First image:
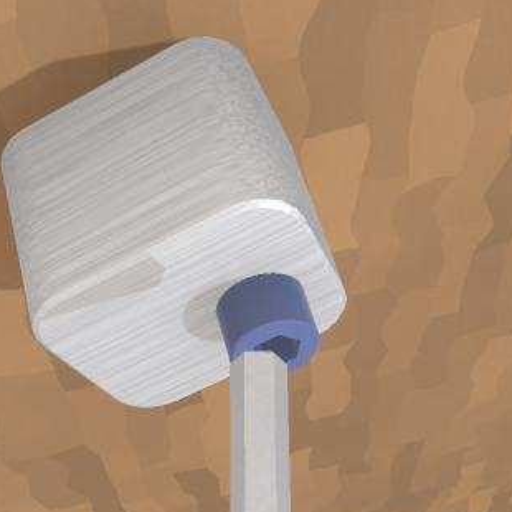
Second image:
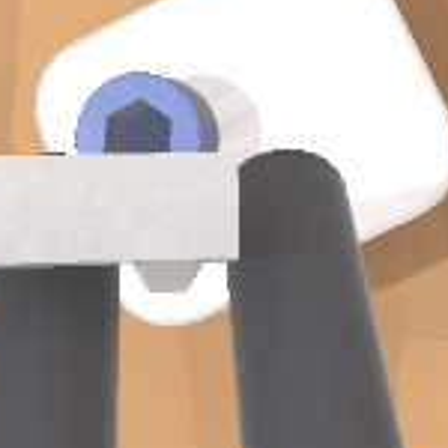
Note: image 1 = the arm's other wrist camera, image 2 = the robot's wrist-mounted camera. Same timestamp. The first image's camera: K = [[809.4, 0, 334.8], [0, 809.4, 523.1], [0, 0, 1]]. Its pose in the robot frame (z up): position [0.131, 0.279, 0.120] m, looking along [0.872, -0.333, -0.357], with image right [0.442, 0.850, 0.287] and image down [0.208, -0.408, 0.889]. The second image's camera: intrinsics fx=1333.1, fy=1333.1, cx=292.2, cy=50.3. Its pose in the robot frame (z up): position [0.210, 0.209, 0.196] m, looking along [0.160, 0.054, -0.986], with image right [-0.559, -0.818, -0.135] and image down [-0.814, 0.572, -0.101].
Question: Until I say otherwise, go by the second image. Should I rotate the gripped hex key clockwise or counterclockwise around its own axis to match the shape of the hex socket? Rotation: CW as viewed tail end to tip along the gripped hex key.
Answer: Counterclockwise
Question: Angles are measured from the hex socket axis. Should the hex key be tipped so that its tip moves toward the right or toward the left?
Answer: Its tip should move toward the right.
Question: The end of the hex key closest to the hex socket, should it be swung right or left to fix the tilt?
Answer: It should be swung right.
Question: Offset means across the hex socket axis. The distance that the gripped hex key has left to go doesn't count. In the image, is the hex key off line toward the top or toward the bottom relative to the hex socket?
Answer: Toward the bottom
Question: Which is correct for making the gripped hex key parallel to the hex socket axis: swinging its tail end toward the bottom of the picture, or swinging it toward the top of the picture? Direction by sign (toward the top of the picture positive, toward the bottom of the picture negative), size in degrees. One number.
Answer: -7
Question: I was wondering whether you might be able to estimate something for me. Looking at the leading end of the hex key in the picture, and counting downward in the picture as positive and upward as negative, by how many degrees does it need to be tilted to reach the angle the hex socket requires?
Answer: -7°
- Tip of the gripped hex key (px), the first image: (258, 361)
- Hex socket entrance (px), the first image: (276, 352)
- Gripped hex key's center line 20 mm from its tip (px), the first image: (260, 493)
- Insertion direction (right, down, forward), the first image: [-0.29, -0.89, 0.36]
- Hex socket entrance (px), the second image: (137, 137)
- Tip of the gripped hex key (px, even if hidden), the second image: (167, 259)
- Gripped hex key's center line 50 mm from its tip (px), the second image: (174, 214)
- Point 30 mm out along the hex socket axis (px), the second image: (57, 125)
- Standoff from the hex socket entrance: 10.2 mm
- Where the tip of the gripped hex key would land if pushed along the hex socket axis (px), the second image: (187, 254)
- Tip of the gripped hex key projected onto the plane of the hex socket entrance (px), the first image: (241, 304)
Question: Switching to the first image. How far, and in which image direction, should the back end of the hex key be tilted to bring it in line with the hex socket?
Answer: 15° to the right
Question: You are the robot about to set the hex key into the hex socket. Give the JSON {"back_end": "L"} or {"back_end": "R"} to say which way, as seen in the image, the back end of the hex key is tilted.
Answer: {"back_end": "L"}
